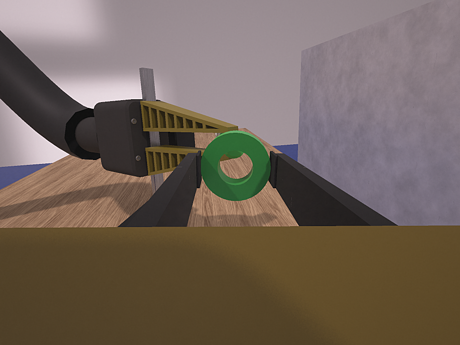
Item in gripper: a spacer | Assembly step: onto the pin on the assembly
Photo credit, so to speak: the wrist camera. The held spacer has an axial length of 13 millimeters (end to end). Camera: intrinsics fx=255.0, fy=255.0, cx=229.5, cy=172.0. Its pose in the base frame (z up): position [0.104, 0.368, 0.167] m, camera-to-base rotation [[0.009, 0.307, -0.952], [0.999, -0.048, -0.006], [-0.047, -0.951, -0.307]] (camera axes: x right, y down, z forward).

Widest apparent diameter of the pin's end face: 17 px
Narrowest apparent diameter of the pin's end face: 17 px
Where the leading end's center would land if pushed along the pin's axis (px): (234, 158)

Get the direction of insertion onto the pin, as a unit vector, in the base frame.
[-1.00, -0.08, -0.05]
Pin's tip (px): (234, 147)

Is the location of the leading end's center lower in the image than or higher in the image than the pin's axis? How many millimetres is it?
7 mm lower

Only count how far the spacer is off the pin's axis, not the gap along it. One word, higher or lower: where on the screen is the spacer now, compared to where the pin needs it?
lower
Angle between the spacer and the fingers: 6 degrees

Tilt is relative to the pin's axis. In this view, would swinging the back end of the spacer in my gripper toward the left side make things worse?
Yes

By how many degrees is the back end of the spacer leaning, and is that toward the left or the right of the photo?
9°, toward the left.
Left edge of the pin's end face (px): (225, 147)

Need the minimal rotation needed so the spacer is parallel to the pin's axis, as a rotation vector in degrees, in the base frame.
[0, 1, 9]
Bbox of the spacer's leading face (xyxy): [204, 130, 268, 193]
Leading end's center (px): (236, 162)
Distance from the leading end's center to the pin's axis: 7 mm
